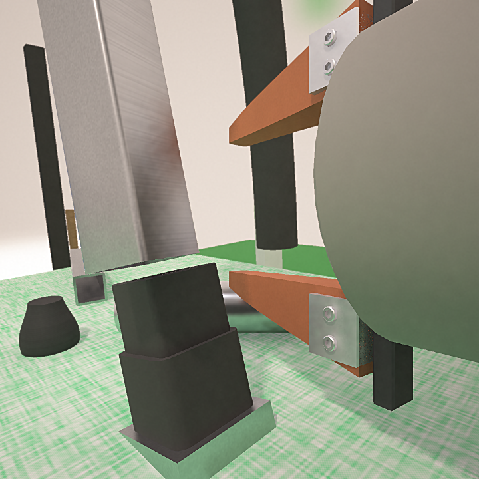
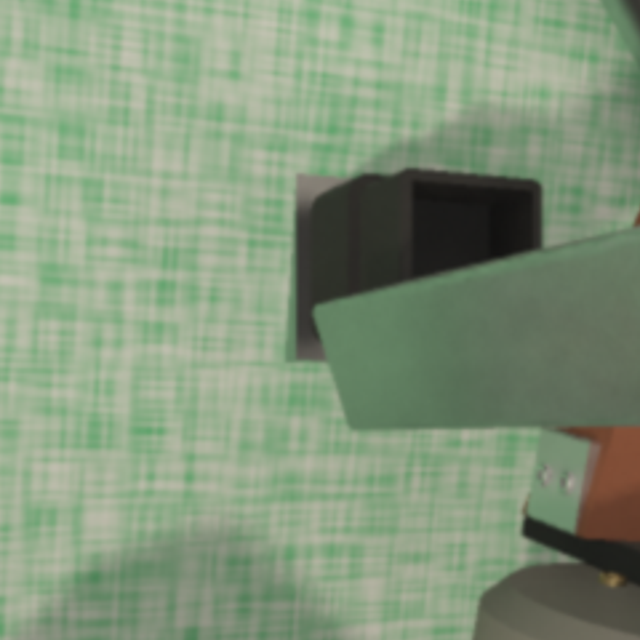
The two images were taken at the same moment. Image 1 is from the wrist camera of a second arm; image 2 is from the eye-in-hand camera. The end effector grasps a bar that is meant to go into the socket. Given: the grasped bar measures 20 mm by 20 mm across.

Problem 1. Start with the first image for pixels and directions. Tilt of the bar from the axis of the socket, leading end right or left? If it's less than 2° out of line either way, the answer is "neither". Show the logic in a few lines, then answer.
Leading end at [144, 263]
50 mm back along its center line: [108, 66]
If it were straight, that would be at [102, 64]
The difference has a component of 5.0 px right
At about 4.21 px/mm, that's 5.0 / 4.21 = 1.2 mm
Its back end leans asin(1.2 / 50) = 1° that way, so its leading end points left
Answer: neither

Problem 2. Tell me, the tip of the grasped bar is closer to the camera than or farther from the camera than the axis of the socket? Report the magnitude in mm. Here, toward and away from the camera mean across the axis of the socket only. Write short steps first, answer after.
The first image: leading end at [144, 263], socket at [163, 273]
The second image: leading end at [392, 352], socket at [473, 248]
Let g be the gap along the axis, d the offset away from the first image's camera, and s the offset to the right in the first image
s ≈ -4.2 mm
In the first image it looks 3.4 mm out along the axis: 1.0 g + 0.02 d = 3.4
In the second image it looks -16.6 mm out along the axis: 0.36 g + 0.69 d + 0.63 s = -16.6
Solving: g = 3.8 mm, d = -22.2 mm
Answer: 22.2 mm closer

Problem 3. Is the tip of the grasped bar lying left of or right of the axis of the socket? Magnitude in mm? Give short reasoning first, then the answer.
Leading end at [144, 263], socket at [163, 273]
Gap along the axis ≈ 3.8 mm
Pushed straight in, it lands at [148, 278]
Its miss has a component of 15.9 px left
Scale that way ≈ 3.76 px/mm
Offset = 15.9 / 3.76 = 4.2 mm
Answer: 4.2 mm left

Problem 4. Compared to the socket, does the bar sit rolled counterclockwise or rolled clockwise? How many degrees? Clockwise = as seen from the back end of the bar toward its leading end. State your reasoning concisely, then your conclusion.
Across its leading end, its midline runs from [116, 269] to [176, 256]
Matched to the socket, that would run from [126, 268] to [165, 258]
So it's rolled about 17° counterclockwise
Answer: 17° counterclockwise
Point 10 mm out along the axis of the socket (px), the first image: [156, 241]
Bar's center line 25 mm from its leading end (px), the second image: [452, 344]
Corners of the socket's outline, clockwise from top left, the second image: [412, 179], [533, 190], [533, 313], [412, 308]
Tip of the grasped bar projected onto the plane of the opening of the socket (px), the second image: [384, 353]
